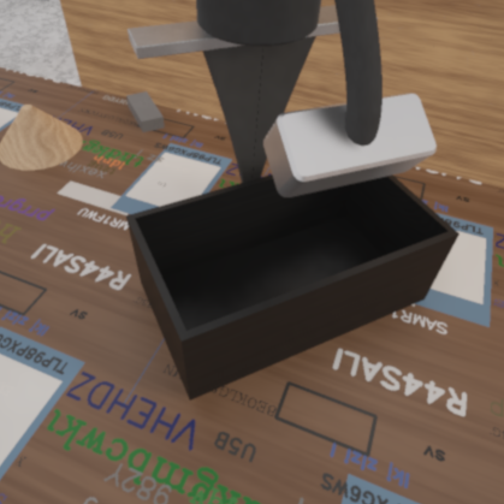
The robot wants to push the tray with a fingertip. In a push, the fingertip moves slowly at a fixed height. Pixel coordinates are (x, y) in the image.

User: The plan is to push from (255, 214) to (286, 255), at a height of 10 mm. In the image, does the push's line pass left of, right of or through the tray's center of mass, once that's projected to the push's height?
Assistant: Right of it

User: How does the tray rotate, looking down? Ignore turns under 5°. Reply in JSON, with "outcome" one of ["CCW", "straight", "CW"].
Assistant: {"outcome": "CW"}
